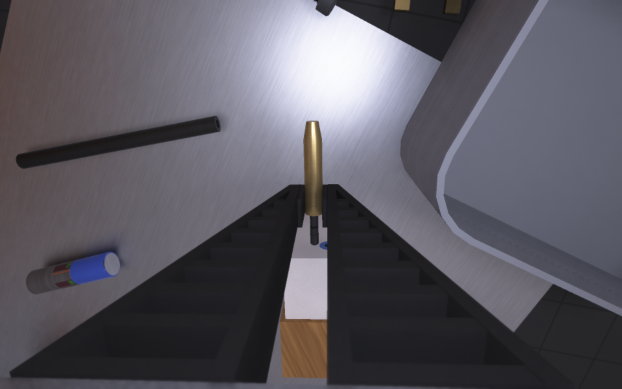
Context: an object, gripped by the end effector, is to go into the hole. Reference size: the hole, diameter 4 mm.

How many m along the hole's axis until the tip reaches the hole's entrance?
0.0042 m
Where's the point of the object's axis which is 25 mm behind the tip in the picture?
x=313, y=187
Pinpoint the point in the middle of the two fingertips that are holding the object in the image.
x=314, y=196
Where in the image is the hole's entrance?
x=329, y=245
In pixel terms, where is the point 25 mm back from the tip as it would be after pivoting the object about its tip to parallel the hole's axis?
x=313, y=187
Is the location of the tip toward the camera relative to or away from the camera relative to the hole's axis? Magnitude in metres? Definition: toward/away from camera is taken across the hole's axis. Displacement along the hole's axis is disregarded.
0.0074 m toward
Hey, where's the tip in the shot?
x=314, y=244
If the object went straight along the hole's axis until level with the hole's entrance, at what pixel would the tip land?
x=314, y=253
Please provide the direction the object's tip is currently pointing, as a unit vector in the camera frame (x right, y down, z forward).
[0.02, 0.95, 0.30]
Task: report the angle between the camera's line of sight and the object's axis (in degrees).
64
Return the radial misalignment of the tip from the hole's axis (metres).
0.0097
